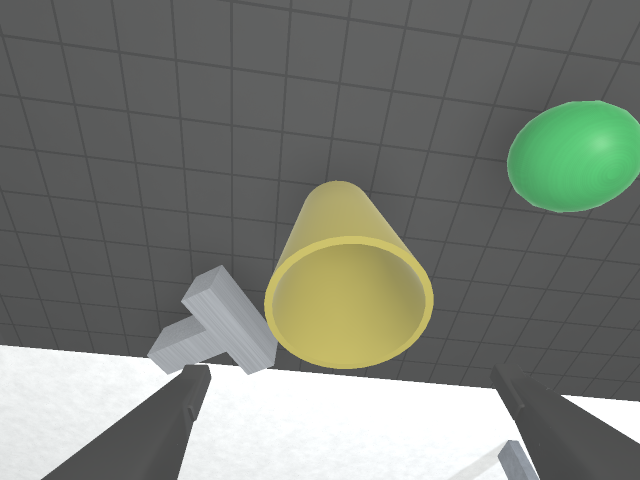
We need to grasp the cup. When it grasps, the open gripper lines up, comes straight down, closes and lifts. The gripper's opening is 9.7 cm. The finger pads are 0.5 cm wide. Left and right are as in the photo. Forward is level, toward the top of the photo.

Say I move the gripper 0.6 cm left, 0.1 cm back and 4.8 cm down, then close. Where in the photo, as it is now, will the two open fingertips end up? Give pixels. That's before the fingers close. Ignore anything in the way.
[228, 289] and [430, 289]

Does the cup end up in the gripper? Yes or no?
Yes

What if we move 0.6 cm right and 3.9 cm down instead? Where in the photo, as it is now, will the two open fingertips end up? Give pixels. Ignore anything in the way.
[251, 299] and [463, 298]

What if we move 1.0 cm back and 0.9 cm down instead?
[222, 368] and [472, 368]

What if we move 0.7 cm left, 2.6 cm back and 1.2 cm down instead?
[213, 390] and [445, 390]

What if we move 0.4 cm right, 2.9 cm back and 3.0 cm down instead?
[248, 360] and [453, 359]

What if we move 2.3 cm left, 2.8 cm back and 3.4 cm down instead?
[195, 352] and [394, 351]

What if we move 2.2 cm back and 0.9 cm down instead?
[226, 389] and [466, 389]

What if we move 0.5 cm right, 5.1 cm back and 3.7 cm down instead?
[258, 379] and [442, 378]

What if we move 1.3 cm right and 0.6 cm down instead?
[251, 357] and [519, 357]
